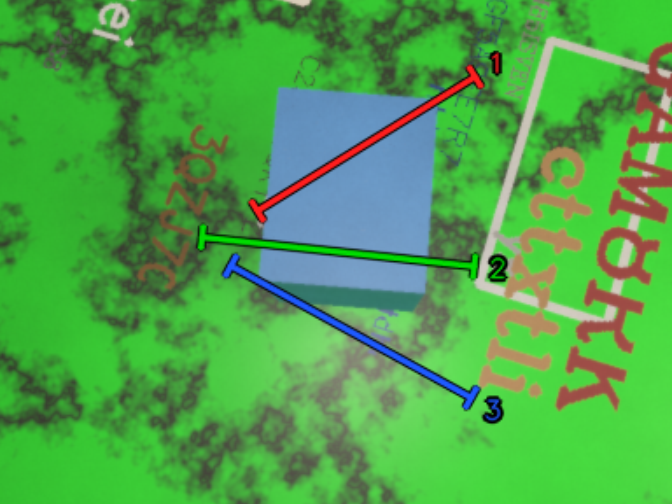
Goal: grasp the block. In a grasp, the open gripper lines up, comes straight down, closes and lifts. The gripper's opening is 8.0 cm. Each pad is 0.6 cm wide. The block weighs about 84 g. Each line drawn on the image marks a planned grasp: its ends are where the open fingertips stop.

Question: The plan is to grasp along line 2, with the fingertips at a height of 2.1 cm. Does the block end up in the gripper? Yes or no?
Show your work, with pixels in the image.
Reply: Open fingertips: (202, 237) and (474, 266)
Way in: clear.
The fingers overlap it by 2.0 cm from their tips.
Width at the pads: 4.2 cm
Once gripped, the pads press on it head-on.
Weight: about 84 g
Center of mass: (351, 209), 1.3 cm horizontally from the middle of where it's gripped
The pads can hold that.
Answer: Yes
